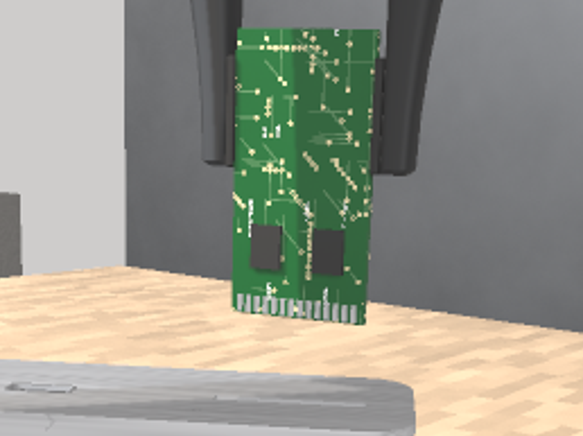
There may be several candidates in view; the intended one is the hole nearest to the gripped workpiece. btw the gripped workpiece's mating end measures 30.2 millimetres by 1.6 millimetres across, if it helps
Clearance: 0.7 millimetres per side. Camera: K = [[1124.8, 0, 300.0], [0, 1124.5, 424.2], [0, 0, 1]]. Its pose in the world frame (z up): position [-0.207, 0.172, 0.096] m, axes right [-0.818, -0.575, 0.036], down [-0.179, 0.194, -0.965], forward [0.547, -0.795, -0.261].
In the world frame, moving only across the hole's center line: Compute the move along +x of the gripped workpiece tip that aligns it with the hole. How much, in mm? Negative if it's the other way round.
-4.4

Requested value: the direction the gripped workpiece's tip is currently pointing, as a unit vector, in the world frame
[0.00, 0.00, -1.00]

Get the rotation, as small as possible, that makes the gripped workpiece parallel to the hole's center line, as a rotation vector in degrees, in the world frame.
[0, 0, 0]

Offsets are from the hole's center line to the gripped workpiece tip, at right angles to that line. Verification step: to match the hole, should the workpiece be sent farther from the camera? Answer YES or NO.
NO

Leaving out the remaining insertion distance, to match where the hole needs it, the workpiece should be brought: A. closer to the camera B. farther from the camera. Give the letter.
A

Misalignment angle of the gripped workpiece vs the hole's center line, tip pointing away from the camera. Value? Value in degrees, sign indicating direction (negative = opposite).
0

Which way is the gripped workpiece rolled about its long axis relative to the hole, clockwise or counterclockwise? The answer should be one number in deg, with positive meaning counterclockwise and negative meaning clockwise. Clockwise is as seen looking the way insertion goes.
-19

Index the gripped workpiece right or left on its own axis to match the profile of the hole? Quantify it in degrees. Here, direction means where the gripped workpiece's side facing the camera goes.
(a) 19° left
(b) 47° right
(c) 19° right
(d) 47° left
c
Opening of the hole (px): (289, 401)
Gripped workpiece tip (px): (297, 318)
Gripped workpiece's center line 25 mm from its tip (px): (301, 197)
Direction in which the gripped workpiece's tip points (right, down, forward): [-0.04, 0.96, 0.26]
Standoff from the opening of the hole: 16.0 mm
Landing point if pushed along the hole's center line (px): (294, 391)
